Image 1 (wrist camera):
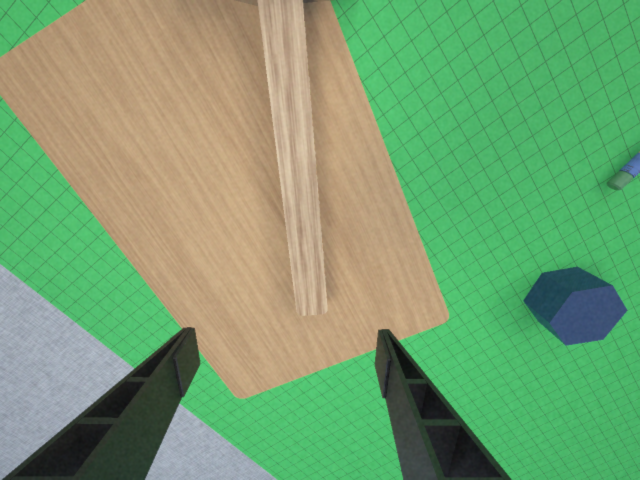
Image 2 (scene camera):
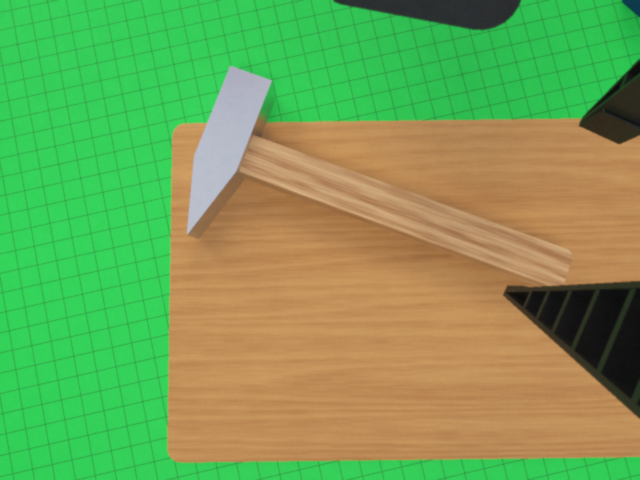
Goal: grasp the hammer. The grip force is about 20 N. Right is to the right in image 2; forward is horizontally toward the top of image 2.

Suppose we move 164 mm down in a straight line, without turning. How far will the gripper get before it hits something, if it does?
About 125 mm
